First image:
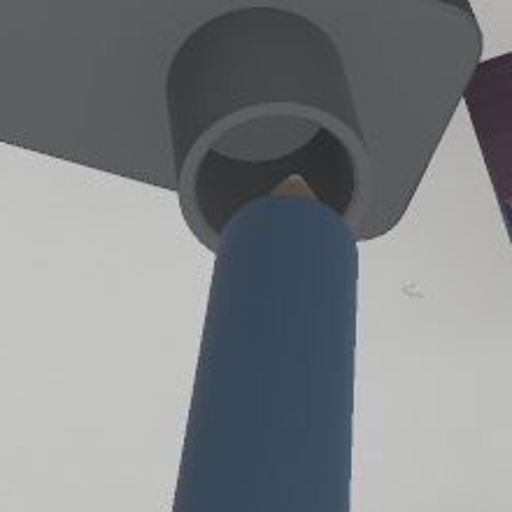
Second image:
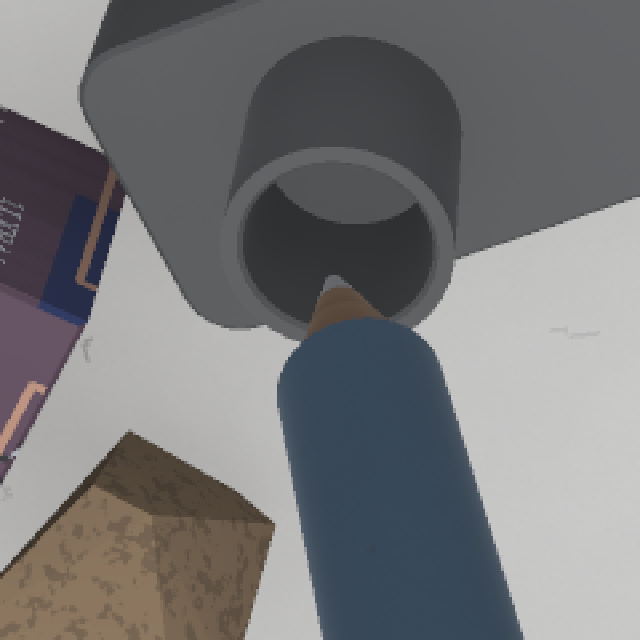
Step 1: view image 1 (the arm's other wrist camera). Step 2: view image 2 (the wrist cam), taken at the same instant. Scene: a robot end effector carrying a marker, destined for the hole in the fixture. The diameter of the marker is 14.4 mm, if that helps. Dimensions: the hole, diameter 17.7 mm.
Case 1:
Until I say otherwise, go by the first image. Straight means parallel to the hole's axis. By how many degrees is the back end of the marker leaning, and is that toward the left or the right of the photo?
7.4°, toward the left.
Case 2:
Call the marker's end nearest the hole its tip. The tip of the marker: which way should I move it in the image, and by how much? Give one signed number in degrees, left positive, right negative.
7.4°
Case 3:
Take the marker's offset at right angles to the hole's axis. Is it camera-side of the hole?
Yes.
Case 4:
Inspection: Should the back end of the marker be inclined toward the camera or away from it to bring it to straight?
The back end should be inclined 8.4° away from the camera.
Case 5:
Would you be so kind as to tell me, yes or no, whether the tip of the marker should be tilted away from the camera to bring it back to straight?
No
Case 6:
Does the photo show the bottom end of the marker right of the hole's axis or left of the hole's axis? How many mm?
right, 2.3 mm
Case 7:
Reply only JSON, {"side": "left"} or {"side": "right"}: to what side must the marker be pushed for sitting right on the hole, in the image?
{"side": "left"}
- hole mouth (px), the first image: (275, 187)
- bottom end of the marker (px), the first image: (295, 179)
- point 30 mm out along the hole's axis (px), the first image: (306, 346)
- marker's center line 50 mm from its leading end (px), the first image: (271, 414)
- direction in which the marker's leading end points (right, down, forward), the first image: [0.13, -0.38, 0.92]
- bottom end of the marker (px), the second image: (333, 281)
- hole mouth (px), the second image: (337, 250)
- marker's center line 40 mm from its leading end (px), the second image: (395, 530)
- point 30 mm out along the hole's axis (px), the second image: (311, 435)
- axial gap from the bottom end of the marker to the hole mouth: 1.2 mm
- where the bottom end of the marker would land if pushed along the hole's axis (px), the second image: (334, 274)
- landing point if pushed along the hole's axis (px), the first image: (293, 174)
